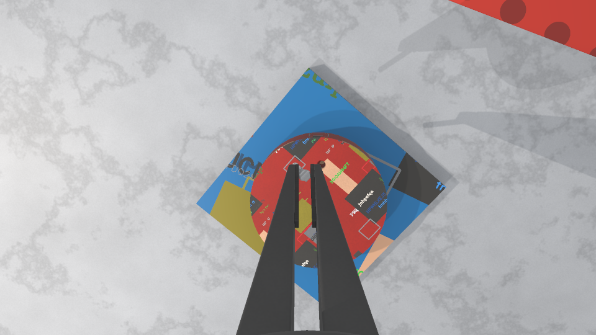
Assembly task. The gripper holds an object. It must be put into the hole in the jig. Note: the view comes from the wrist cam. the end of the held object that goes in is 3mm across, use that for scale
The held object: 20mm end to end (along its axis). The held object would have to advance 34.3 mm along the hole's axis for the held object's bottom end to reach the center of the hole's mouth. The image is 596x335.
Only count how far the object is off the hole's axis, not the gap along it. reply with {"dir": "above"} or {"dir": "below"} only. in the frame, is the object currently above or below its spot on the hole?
{"dir": "above"}
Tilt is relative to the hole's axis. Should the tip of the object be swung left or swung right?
It should be swung right.
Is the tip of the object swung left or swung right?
It's swung left.
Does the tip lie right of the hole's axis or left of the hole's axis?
Left
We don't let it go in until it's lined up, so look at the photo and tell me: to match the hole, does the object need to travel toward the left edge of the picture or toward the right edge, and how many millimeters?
Toward the right edge, 12.3 mm
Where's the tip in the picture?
(294, 165)
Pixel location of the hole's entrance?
(321, 164)
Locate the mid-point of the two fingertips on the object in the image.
(304, 167)
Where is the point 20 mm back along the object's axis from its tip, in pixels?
(305, 175)
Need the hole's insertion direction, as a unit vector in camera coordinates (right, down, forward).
[0.06, -0.22, 0.97]
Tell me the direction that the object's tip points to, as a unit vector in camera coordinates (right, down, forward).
[-0.22, -0.22, 0.95]
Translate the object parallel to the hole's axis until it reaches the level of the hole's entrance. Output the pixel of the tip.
(299, 151)
